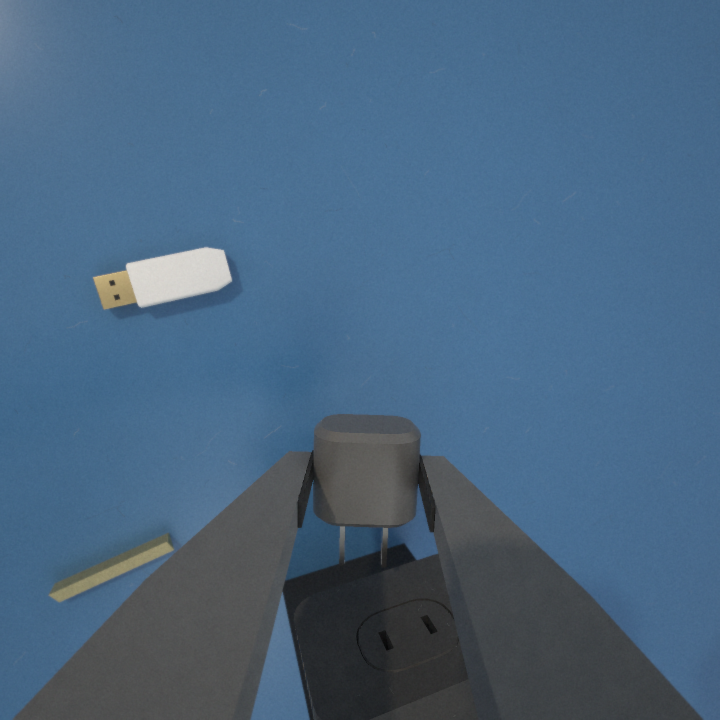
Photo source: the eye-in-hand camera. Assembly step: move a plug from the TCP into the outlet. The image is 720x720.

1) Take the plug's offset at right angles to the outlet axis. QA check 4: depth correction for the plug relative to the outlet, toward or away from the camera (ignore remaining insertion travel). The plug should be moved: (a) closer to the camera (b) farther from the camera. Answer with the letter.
a

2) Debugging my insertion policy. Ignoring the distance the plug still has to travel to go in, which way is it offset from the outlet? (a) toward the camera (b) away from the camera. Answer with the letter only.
b

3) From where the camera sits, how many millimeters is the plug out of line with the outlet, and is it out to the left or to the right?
10 mm, to the left

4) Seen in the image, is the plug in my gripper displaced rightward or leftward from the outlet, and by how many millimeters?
Leftward, 10 mm

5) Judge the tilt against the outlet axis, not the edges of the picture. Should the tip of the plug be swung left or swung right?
It should be swung right.

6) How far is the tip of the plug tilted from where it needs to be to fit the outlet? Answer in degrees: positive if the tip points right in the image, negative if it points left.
-10°

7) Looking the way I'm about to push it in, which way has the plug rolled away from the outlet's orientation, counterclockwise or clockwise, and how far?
Clockwise, 17°.
